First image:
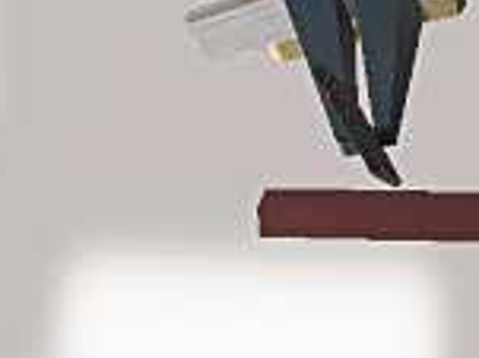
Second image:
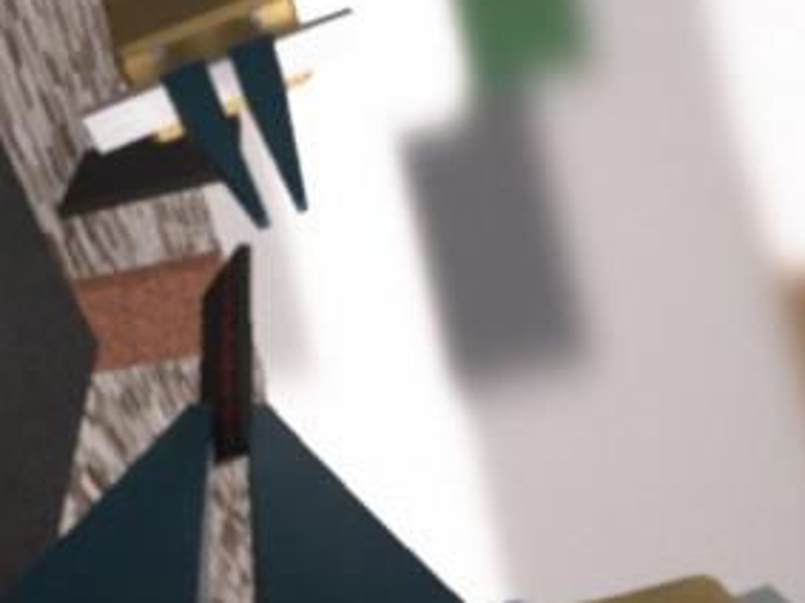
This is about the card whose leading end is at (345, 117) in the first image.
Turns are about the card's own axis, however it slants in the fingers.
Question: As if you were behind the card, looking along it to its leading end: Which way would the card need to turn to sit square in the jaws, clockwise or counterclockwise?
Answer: Counterclockwise
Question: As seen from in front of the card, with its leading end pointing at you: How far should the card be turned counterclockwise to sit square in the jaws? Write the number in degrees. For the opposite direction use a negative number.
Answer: -16
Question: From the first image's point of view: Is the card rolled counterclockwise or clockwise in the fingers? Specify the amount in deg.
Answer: Counterclockwise, 16 degrees
